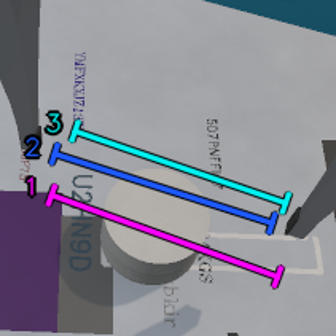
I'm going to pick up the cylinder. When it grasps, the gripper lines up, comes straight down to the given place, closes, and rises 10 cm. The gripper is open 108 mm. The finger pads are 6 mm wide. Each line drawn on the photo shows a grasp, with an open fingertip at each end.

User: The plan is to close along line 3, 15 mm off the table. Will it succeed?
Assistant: No
